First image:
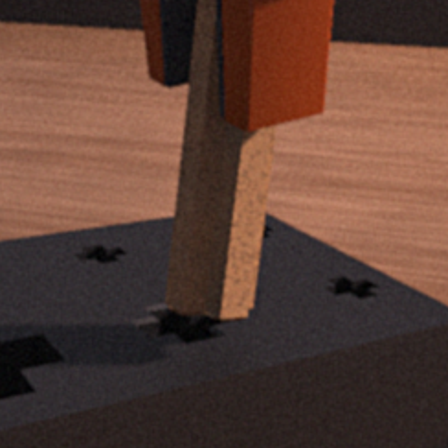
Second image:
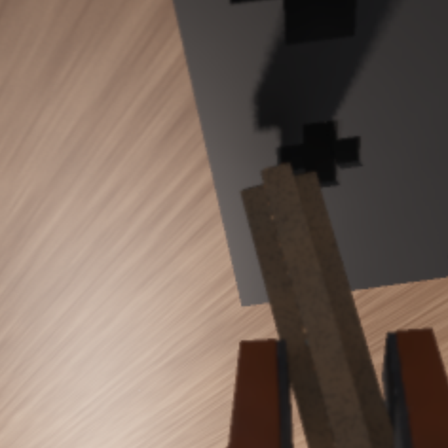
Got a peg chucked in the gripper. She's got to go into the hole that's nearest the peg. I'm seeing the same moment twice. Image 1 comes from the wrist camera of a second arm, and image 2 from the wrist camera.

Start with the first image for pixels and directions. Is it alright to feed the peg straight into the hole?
Not yet. Tilt the peg's back end 5° to the left and 10° toward the viewer, pivoting on its tip. Twist it 4° clockwise, as seen from its back end. Move the peg 4.8 mm to the left and 9.0 mm away from the viewer. Then push it straight in.
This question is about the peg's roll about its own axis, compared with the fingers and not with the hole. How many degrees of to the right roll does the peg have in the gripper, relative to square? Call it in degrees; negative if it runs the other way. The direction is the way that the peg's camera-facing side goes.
2
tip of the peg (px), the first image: (208, 310)
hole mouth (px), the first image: (183, 320)
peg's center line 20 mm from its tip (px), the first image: (221, 205)
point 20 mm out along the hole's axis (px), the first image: (186, 225)
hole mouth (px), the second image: (321, 157)
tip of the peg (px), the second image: (277, 185)
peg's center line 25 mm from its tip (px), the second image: (307, 291)
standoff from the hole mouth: 6.4 mm
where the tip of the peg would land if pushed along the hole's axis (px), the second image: (274, 162)
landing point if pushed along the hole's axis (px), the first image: (207, 341)
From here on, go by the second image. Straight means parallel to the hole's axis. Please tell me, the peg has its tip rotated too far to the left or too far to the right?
Too far to the left.
